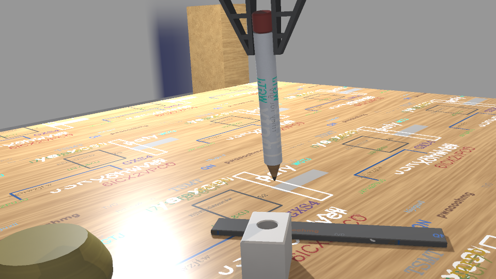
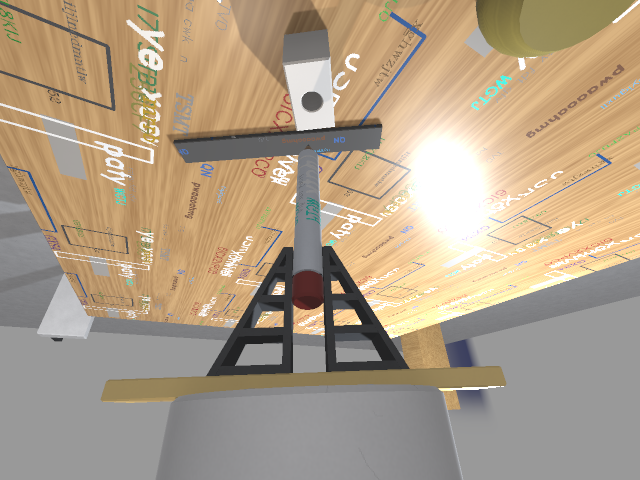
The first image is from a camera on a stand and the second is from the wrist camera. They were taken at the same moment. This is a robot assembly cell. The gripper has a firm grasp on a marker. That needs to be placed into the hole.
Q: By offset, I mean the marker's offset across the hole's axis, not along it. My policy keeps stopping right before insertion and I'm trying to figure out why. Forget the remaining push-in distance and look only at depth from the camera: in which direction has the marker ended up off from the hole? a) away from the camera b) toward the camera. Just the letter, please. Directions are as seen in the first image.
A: a
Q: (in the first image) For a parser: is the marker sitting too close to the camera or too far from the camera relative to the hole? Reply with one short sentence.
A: It is too far from the camera.
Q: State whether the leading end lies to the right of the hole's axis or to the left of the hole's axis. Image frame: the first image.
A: right
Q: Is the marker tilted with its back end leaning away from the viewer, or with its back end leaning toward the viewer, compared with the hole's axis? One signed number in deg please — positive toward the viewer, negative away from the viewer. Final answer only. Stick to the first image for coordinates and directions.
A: 11
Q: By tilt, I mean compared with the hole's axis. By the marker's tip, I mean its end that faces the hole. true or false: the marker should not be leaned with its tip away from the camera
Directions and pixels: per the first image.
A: true
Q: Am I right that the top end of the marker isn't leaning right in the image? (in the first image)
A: Yes
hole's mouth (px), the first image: (267, 224)
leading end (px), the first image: (274, 180)
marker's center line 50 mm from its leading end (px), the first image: (269, 112)
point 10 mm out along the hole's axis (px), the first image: (267, 210)
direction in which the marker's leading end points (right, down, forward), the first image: [0.09, 0.90, 0.43]
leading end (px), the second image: (308, 145)
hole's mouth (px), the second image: (311, 102)
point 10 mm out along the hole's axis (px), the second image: (312, 111)
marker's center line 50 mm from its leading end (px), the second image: (308, 195)
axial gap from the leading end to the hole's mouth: 27.4 mm
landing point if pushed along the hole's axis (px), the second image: (307, 117)
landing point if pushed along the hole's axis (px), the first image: (275, 217)
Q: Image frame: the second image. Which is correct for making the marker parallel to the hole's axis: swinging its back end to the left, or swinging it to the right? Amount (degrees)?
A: right, 1°
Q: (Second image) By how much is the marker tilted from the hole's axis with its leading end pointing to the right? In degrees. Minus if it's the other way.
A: 1
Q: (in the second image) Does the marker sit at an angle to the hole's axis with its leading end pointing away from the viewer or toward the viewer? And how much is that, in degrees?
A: away, 11°
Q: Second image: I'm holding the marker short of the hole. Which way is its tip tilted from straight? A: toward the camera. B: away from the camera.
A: B
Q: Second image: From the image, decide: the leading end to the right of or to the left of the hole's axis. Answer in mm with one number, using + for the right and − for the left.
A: -3.0
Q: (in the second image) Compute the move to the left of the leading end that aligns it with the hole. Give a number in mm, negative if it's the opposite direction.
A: -3.0
